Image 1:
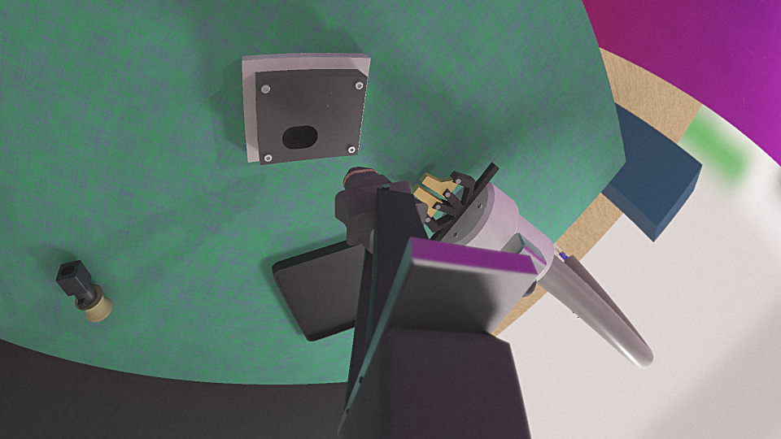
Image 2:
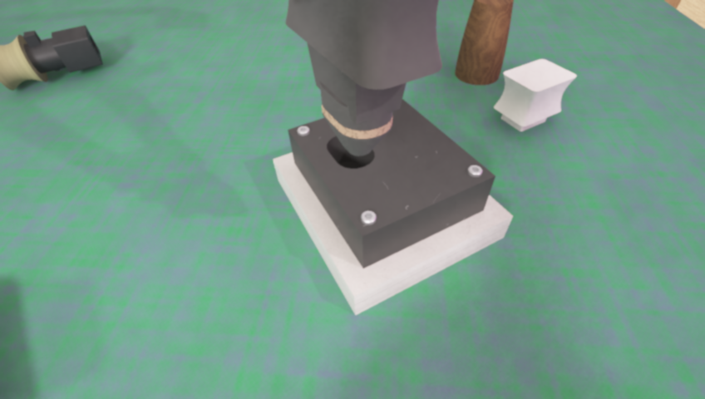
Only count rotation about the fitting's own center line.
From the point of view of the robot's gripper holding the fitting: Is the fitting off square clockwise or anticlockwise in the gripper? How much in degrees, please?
6° anticlockwise
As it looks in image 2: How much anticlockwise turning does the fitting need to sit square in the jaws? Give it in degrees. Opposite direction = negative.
-6
